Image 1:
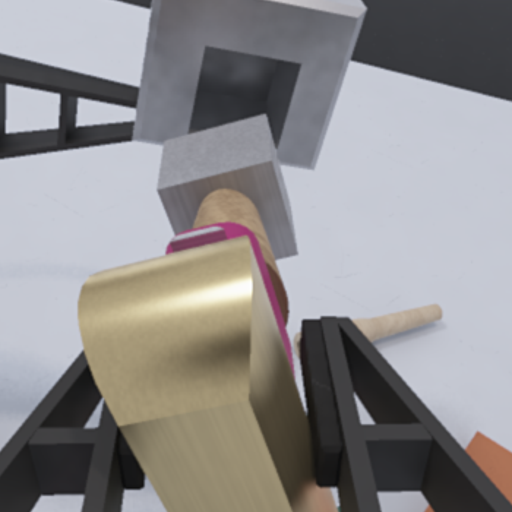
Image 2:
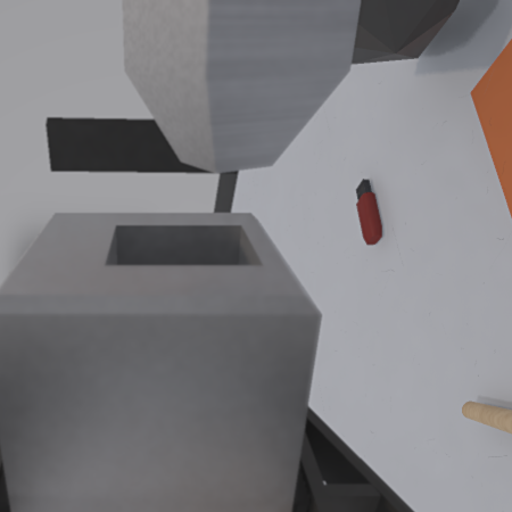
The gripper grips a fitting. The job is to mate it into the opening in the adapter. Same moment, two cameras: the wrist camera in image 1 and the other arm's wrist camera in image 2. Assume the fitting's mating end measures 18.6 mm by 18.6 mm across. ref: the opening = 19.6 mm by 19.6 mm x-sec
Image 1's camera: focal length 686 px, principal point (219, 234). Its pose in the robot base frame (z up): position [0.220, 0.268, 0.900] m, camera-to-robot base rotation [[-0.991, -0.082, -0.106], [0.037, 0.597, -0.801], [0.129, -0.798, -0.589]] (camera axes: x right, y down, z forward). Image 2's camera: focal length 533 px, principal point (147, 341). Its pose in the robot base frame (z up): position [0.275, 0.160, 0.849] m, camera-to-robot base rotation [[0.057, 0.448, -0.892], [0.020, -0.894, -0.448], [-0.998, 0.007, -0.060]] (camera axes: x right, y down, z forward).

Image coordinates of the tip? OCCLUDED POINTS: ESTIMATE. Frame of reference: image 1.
(228, 146)

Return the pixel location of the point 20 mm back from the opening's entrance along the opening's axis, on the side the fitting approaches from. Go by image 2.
(184, 84)

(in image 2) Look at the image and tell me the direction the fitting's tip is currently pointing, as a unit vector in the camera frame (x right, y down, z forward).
[0.01, 0.87, 0.49]

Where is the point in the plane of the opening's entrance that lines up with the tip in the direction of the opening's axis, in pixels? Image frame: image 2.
(220, 248)

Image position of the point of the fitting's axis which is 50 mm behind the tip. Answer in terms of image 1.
(231, 315)

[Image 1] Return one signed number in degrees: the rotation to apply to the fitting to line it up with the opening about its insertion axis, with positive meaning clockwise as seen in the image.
28

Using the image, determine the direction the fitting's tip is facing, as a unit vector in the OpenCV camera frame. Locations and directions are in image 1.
[0.00, -0.56, 0.83]

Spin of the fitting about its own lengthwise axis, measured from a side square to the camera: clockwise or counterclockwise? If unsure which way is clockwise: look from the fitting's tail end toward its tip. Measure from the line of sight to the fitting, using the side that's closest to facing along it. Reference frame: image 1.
Counterclockwise

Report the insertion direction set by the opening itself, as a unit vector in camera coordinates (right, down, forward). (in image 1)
[-0.04, -0.58, 0.82]

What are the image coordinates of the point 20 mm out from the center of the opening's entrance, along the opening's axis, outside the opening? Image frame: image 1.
(250, 146)

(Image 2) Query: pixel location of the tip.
(225, 163)

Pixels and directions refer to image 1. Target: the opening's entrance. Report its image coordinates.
(243, 100)

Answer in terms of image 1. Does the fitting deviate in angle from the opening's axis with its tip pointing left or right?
Right

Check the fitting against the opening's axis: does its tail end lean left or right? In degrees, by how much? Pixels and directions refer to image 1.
Left, 2°

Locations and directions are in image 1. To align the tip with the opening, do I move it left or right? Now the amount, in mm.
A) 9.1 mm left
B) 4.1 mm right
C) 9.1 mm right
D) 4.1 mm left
B

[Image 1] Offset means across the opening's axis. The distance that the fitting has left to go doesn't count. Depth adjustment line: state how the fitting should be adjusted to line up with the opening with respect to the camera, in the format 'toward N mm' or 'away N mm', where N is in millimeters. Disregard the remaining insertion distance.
toward 4.1 mm

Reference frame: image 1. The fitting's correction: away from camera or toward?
Toward the camera.

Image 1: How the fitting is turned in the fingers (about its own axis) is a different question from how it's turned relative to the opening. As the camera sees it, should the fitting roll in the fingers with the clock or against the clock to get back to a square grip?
with the clock

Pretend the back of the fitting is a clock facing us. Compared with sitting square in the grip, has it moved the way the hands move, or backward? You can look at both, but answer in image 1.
It has moved backward, 15°.

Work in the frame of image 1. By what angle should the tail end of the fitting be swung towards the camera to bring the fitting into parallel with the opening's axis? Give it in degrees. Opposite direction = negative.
-1

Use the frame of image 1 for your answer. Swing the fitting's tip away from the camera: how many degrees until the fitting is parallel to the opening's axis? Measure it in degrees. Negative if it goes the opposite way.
-1

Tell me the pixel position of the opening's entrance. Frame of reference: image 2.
(180, 243)

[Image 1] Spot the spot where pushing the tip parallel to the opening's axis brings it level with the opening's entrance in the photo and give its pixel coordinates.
(225, 121)

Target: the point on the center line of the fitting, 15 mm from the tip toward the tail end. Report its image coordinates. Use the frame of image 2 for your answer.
(233, 25)
